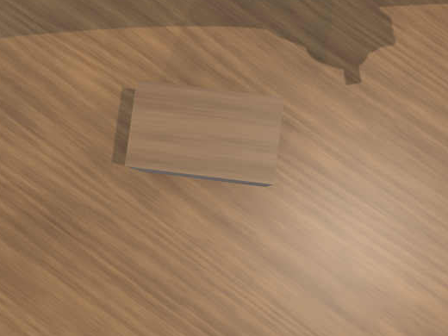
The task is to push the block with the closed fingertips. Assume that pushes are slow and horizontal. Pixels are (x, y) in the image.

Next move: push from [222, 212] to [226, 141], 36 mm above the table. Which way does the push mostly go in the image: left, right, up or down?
up

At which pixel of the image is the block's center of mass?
[206, 137]

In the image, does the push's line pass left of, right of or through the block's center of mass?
Right of it

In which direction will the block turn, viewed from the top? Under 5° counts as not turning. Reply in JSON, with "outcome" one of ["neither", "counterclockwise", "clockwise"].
{"outcome": "counterclockwise"}
